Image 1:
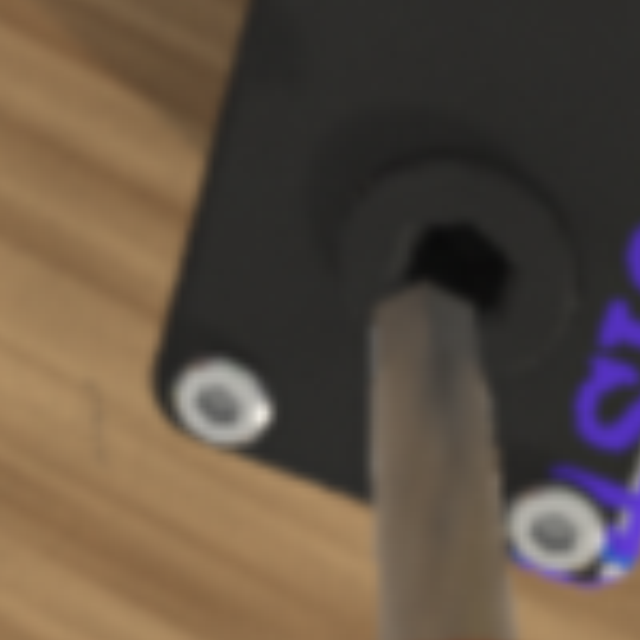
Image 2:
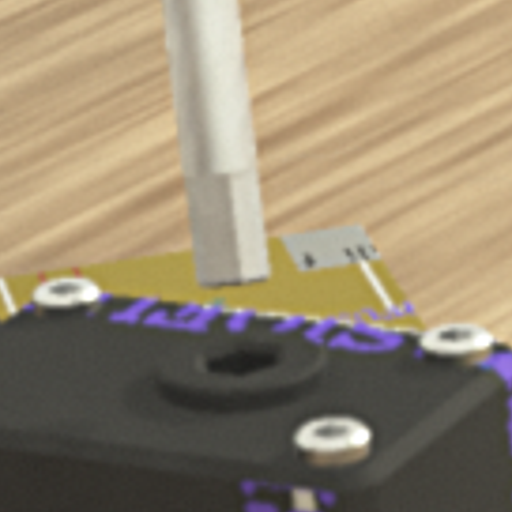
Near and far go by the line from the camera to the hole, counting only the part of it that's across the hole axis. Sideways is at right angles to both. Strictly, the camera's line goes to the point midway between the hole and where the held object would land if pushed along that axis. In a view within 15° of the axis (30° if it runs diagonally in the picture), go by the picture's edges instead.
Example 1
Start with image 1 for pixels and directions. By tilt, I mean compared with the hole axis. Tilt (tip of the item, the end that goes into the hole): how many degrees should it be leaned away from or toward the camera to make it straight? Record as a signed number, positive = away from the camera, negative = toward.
-12°

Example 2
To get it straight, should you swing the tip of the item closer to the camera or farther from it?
closer

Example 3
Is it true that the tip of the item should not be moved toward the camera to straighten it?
No

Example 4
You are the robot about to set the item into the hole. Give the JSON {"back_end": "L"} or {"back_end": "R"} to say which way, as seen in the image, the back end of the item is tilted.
{"back_end": "R"}

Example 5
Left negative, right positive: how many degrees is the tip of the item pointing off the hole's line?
-12°

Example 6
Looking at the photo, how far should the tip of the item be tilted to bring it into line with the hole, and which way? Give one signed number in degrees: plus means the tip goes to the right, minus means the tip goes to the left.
12°

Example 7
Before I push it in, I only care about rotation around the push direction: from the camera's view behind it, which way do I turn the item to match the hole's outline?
Clockwise

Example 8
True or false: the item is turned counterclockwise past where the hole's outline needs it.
True
